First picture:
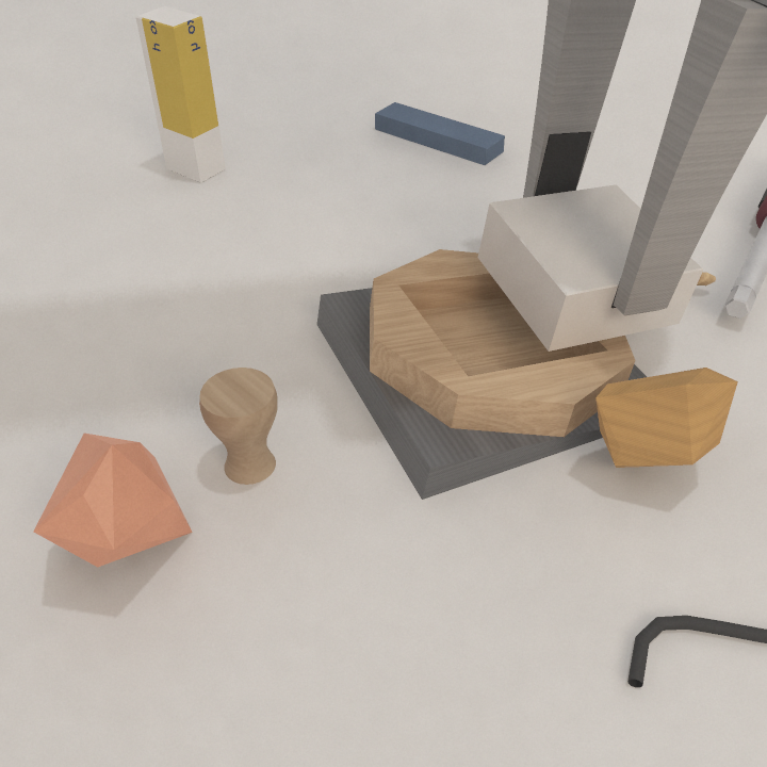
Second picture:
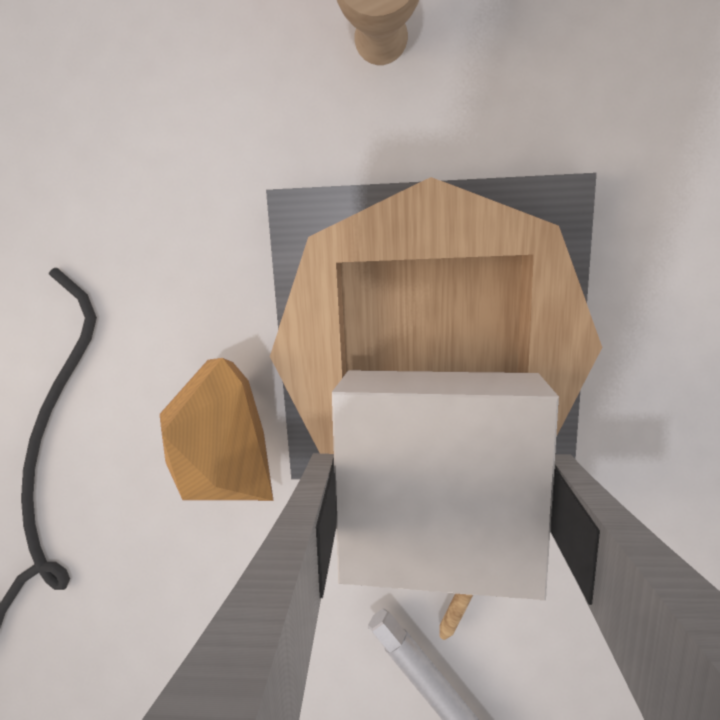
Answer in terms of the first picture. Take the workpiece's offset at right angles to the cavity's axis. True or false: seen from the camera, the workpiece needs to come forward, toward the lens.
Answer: True
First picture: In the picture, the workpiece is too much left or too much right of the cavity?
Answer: Too much right
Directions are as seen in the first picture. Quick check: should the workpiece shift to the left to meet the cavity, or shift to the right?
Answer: It should shift to the left.
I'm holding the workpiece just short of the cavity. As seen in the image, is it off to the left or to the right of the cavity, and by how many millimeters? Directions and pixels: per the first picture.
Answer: To the right, 23.3 mm
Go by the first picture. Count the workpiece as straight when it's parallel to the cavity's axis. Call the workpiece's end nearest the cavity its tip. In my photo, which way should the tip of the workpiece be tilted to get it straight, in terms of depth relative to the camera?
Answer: Toward the camera
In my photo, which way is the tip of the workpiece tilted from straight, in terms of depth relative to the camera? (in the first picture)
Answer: Away from the camera
